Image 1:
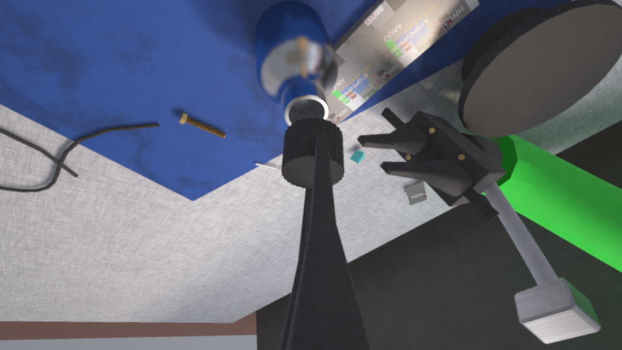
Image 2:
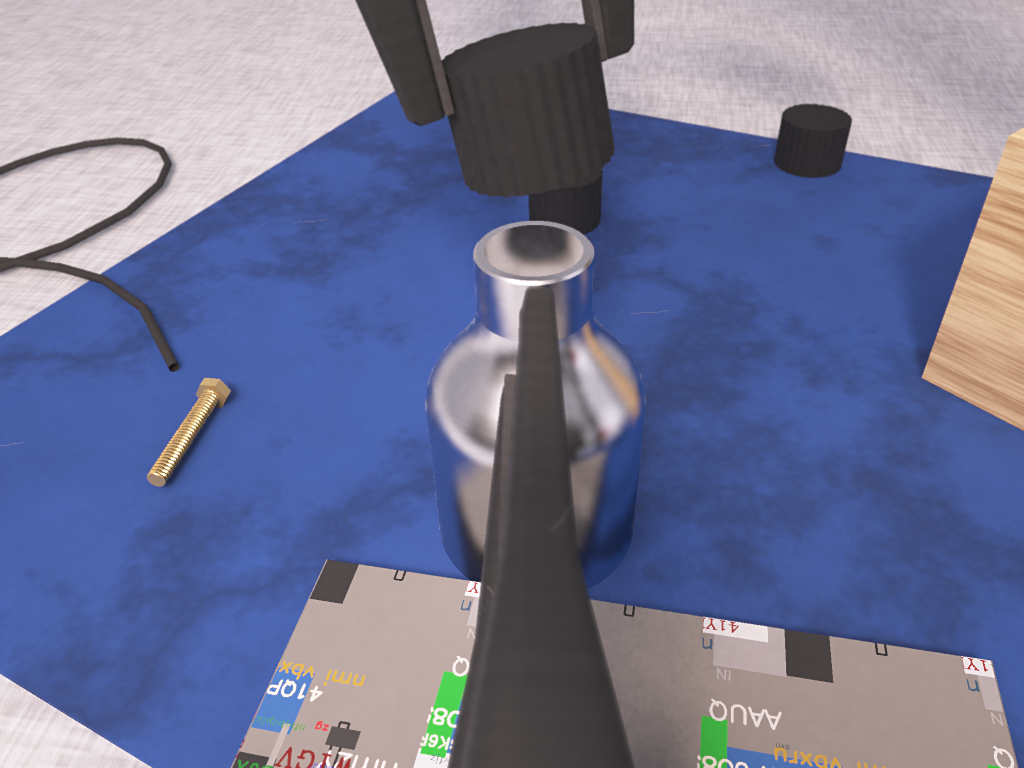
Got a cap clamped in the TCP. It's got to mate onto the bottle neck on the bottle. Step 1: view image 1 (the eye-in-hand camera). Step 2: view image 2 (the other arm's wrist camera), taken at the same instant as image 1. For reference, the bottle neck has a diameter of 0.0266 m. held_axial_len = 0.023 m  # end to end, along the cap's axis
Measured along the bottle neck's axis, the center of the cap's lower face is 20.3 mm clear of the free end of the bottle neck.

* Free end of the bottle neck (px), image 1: (306, 114)
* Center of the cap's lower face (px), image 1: (313, 137)
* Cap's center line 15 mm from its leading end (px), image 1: (313, 160)
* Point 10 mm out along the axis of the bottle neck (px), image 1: (309, 126)
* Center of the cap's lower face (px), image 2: (538, 163)
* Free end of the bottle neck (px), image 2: (533, 249)
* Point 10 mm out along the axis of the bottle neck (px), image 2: (533, 208)
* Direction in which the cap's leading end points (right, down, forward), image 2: [0.21, 0.80, 0.55]
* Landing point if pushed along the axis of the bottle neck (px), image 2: (539, 249)
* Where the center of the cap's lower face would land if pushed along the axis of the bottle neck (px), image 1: (308, 113)

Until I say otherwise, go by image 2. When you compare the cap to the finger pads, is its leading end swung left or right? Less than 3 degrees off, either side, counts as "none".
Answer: none

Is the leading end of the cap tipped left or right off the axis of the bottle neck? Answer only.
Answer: Right

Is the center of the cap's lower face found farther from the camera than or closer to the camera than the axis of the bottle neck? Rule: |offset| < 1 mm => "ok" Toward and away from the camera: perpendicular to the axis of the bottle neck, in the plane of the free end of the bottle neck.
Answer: ok

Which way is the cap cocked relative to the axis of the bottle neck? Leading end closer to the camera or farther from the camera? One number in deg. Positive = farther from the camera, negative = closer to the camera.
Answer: -5

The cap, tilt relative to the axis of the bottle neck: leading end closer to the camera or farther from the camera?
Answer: Closer
